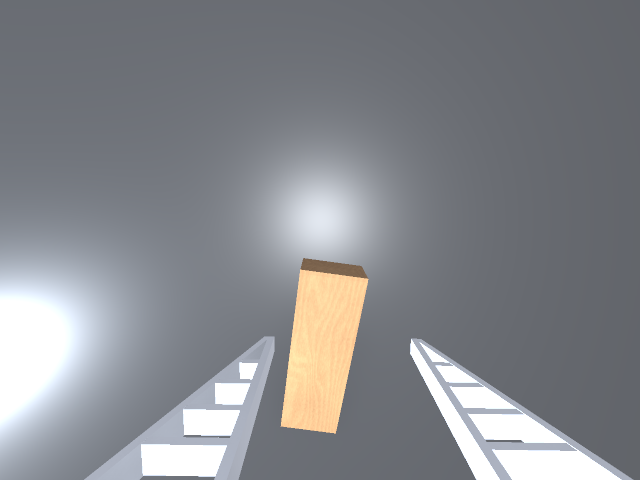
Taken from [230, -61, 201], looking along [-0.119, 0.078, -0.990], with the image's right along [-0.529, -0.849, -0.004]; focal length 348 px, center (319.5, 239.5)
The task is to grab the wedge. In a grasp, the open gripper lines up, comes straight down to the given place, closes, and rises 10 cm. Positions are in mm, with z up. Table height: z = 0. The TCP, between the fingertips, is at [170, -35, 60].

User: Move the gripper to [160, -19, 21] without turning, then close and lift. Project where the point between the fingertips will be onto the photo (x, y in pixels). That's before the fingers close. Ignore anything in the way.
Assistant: [322, 342]

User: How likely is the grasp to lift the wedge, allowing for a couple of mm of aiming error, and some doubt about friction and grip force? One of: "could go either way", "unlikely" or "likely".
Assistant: unlikely

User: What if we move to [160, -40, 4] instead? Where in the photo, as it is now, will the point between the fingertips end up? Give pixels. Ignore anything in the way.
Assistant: [354, 312]

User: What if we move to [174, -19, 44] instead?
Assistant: [308, 339]
